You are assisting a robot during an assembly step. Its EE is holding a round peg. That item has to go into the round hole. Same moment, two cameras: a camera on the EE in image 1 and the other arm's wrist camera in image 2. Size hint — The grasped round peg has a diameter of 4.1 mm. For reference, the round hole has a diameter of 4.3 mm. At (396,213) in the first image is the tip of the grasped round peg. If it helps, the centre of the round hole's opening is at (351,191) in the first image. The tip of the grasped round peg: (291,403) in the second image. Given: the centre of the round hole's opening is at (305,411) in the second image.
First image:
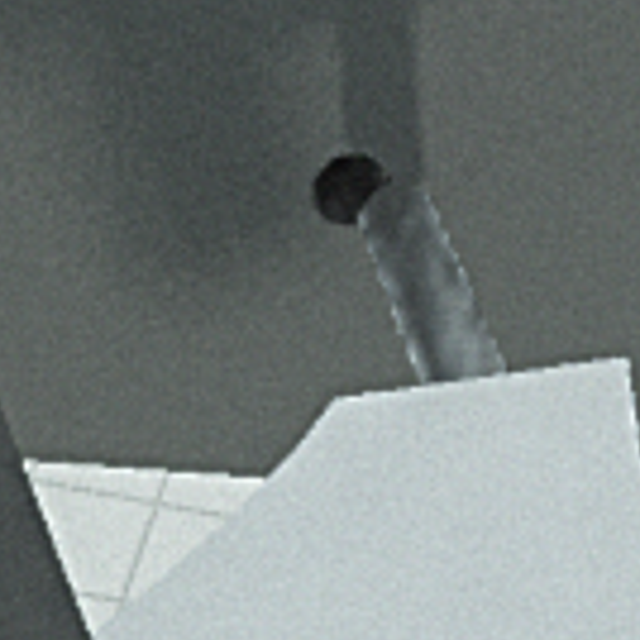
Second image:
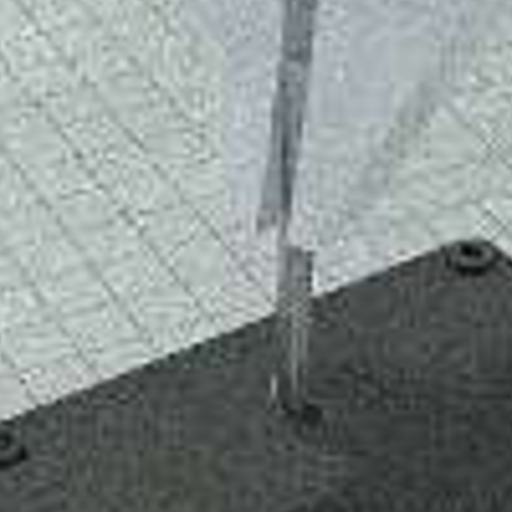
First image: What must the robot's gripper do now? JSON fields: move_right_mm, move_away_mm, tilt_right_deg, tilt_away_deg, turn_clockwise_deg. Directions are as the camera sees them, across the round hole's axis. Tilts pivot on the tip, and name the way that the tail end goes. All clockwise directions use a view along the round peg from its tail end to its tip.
{"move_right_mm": -1.9, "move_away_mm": -1.0, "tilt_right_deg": 0, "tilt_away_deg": 3, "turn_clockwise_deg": 0}
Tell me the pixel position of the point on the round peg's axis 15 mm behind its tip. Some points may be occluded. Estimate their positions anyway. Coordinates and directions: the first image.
(450,345)
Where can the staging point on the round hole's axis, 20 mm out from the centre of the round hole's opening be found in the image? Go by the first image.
(420,386)
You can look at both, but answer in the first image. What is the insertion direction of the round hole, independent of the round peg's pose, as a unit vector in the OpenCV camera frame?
[-0.22, -0.61, 0.76]
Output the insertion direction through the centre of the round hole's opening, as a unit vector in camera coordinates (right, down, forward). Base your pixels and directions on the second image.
[0.01, 0.86, 0.51]
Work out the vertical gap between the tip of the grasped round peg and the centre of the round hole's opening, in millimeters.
2 mm
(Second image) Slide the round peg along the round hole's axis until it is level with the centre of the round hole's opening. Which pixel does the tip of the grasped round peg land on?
(291,417)
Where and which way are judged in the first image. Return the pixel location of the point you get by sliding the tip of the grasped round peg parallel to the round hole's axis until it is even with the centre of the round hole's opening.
(389,195)
